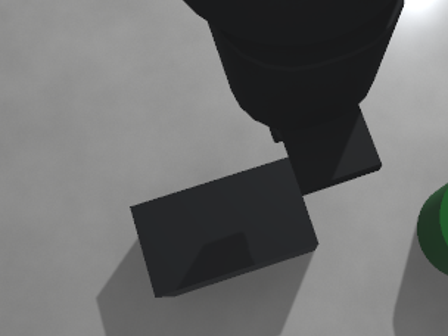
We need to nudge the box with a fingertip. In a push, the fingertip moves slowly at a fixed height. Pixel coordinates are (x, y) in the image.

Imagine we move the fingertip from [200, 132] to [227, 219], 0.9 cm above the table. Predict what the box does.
It slides along with almost no turn.
